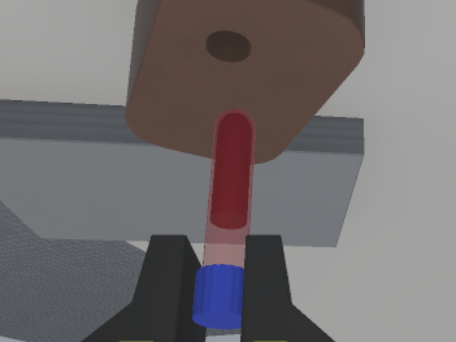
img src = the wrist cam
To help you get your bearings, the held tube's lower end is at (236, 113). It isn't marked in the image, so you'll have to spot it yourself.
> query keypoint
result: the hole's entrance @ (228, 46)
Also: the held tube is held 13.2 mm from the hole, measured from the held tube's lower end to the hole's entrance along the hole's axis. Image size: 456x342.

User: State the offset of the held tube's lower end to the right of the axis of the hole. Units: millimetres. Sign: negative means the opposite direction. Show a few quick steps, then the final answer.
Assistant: Tip at (236, 113), hole at (228, 46)
Gap along the axis ≈ 13.2 mm
Pushed straight in, it lands at (238, 61)
Its miss has a component of 10.7 px to the right
Scale that way ≈ 4.66 px/mm
Offset = 10.7 / 4.66 = 2.3 mm
=> 2.3

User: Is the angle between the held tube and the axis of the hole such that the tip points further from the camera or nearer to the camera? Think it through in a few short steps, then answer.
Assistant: If it were straight, the held tube would be seen about 57° from end-on
It's seen about 52° from end-on
Its back end leans 57 - 52 = 5° nearer to the camera, so its tip points further from the camera
=> further

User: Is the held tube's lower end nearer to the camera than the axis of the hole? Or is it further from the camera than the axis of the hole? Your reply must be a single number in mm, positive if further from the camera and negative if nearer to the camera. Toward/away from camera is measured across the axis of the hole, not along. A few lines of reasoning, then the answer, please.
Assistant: Tip at (236, 113), hole at (228, 46)
Gap along the axis ≈ 13.2 mm
Pushed straight in, it lands at (238, 61)
Its miss has a component of 12.9 px further from the camera
Scale that way ≈ 3.01 px/mm
Offset = 12.9 / 3.01 = 4.3 mm
=> 4.3
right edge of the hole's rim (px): (251, 49)
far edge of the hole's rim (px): (228, 61)
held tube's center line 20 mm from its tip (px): (230, 193)
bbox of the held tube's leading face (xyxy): [227, 107, 245, 119]
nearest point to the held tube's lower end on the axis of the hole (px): (225, 100)
